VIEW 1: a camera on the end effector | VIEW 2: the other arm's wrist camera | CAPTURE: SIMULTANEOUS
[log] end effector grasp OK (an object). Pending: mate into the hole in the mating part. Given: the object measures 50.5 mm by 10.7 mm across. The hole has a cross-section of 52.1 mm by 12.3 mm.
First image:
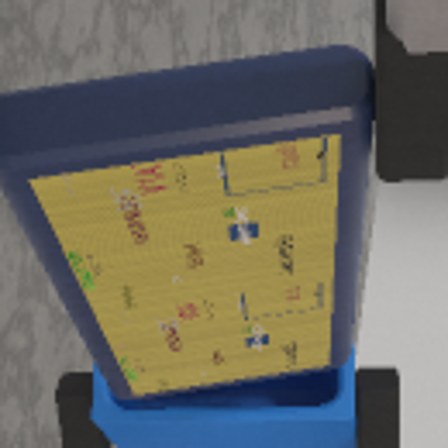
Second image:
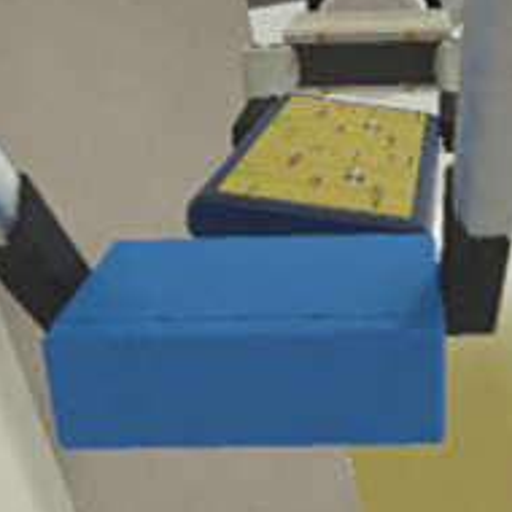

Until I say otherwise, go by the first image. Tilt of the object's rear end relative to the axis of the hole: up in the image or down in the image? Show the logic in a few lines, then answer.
Leading end at (229, 361)
50 mm back along its center line: (214, 285)
If it were straight, that would be at (200, 292)
The difference has a component of 7.3 px up in the image
At about 5.53 px/mm, that's 7.3 / 5.53 = 1.3 mm
Its rear end leans asin(1.3 / 50) = 1° that way, so its leading end points down in the image
Answer: Up

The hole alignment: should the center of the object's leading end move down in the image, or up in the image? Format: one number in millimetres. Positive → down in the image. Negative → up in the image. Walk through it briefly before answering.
Leading end at (229, 361), hole at (223, 380)
Gap along the axis ≈ 24.2 mm
Pushed straight in, it lands at (240, 387)
Its miss has a component of 7.3 px down in the image
Scale that way ≈ 4.38 px/mm
Offset = 7.3 / 4.38 = 1.7 mm
Answer: -1.7

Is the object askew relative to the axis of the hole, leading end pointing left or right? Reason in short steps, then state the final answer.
Leading end at (229, 361)
50 mm back along its center line: (214, 285)
If it were straight, that would be at (200, 292)
The difference has a component of 13.6 px right
At about 5.74 px/mm, that's 13.6 / 5.74 = 2.4 mm
Its rear end leans asin(2.4 / 50) = 3° that way, so its leading end points left
Answer: Left

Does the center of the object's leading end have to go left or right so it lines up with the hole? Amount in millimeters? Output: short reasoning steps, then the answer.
Leading end at (229, 361), hole at (223, 380)
Gap along the axis ≈ 24.2 mm
Pushed straight in, it lands at (240, 387)
Its miss has a component of 17.8 px right
Scale that way ≈ 4.46 px/mm
Offset = 17.8 / 4.46 = 4.0 mm
Answer: Left, 4.0 mm

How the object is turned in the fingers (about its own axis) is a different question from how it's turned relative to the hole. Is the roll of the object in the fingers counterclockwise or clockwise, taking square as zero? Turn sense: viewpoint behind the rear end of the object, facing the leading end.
Counterclockwise

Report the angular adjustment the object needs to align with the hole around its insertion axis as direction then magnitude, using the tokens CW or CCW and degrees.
CW 9

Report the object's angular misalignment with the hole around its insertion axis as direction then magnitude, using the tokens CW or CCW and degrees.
CCW 9

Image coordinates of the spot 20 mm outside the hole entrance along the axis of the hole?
(212, 358)

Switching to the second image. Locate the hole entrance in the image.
(276, 285)

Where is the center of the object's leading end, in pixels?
(308, 235)

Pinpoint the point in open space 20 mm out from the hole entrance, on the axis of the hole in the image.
(287, 250)

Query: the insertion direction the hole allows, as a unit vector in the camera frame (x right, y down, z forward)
[-0.02, 0.44, -0.90]

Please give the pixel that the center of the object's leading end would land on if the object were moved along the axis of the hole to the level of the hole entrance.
(297, 276)
